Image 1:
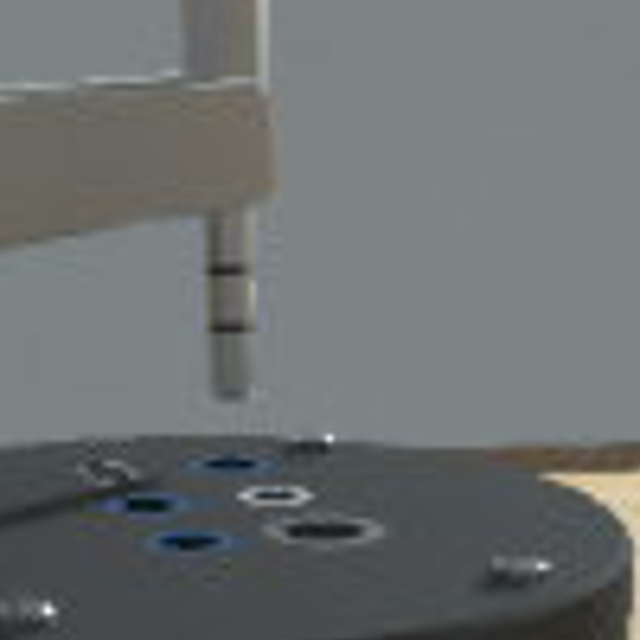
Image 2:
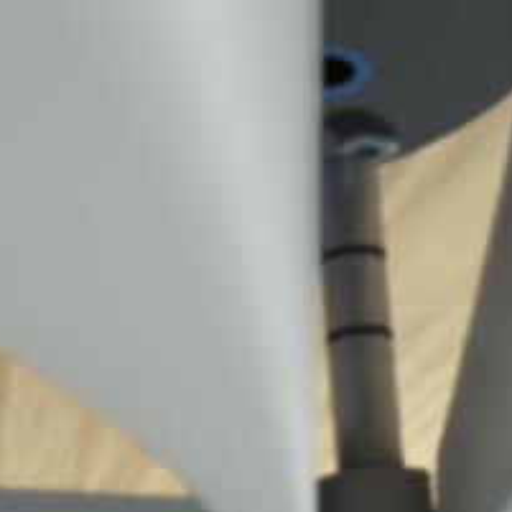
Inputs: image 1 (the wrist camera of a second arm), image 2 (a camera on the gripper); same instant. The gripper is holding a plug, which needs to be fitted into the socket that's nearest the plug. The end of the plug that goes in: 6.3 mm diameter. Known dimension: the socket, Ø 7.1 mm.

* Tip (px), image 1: (233, 398)
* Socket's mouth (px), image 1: (230, 464)
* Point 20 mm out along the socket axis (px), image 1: (230, 313)
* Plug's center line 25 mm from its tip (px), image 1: (228, 207)
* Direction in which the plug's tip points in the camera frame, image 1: [0.02, 1.00, 0.06]
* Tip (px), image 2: (344, 163)
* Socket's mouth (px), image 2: (318, 71)
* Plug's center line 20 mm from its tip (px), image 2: (362, 371)
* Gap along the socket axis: 8.4 mm
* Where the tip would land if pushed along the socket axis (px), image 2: (344, 78)
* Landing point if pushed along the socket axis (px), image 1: (233, 460)
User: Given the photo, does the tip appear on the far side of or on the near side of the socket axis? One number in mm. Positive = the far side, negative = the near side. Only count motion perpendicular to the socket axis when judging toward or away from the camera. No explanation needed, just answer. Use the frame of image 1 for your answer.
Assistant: 2.7
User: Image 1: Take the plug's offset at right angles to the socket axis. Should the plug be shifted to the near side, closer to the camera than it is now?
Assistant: Yes
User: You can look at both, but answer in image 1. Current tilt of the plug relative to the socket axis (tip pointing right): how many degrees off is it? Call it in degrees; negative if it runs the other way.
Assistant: 1.3
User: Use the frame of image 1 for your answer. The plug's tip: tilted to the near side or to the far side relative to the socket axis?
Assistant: Near side
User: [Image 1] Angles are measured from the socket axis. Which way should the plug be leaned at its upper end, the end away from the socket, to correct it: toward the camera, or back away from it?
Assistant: Toward the camera
